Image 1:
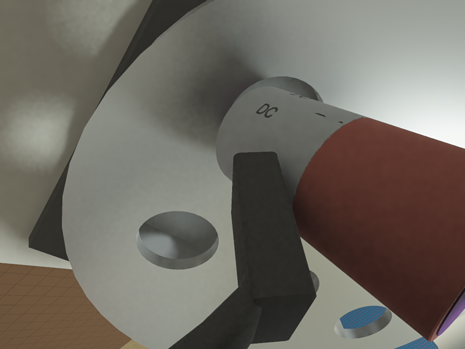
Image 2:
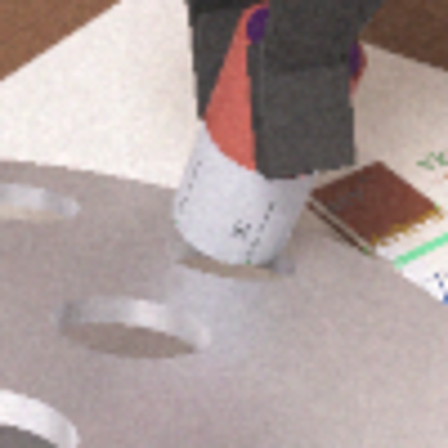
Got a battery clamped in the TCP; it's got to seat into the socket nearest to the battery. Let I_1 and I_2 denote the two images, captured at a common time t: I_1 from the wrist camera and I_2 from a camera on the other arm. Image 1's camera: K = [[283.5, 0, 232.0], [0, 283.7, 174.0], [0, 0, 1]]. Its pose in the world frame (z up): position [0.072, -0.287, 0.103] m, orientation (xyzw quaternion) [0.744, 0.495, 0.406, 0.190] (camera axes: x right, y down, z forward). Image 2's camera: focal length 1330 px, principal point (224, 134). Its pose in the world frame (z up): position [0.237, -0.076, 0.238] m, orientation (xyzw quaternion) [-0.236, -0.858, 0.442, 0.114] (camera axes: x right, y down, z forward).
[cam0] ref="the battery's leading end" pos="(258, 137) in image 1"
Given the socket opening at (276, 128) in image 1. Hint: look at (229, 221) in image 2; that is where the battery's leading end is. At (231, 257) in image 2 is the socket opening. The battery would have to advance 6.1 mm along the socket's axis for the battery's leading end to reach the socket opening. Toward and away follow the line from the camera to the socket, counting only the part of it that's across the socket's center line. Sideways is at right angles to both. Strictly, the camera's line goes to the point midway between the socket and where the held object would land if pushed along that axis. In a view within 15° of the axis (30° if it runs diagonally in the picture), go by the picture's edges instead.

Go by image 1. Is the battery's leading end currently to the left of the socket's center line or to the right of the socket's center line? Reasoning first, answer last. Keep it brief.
Tip at (258, 137), socket at (276, 128)
Gap along the axis ≈ 6.1 mm
Pushed straight in, it lands at (254, 128)
Its miss has a component of 19.3 px to the left
Scale that way ≈ 3.67 px/mm
Offset = 19.3 / 3.67 = 5.3 mm
Answer: Left
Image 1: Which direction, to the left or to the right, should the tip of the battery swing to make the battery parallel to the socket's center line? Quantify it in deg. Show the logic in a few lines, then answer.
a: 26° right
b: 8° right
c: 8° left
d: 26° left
Tip at (258, 137)
30 mm back along its center line: (359, 193)
If it were straight, that would be at (287, 213)
The difference has a component of 77.2 px to the right
At about 5.87 px/mm, that's 77.2 / 5.87 = 13.2 mm
Its tail end leans asin(13.2 / 30) = 26° that way, so its tip points to the left
Answer: a
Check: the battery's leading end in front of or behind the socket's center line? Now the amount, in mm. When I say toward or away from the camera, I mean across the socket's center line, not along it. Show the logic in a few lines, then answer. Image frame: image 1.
Image 1: tip at (258, 137), socket at (276, 128)
Image 2: tip at (229, 221), socket at (231, 257)
Let g be the gap along the axis, d the offset away from image 1's camera, and s the offset to the right in image 1
s ≈ -5.3 mm
In image 1 it looks -0.2 mm out along the axis: 0.45 g + 0.89 d + 0.06 s = -0.2
In image 2 it looks 7.6 mm out along the axis: 0.95 g - 0.21 d - 0.21 s = 7.6
Solving: g = 6.2 mm, d = -3.0 mm
Answer: In front, 3.0 mm
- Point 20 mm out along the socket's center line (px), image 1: (295, 165)
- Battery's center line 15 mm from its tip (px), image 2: (250, 171)
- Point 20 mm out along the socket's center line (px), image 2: (245, 166)
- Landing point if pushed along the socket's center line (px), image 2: (225, 248)
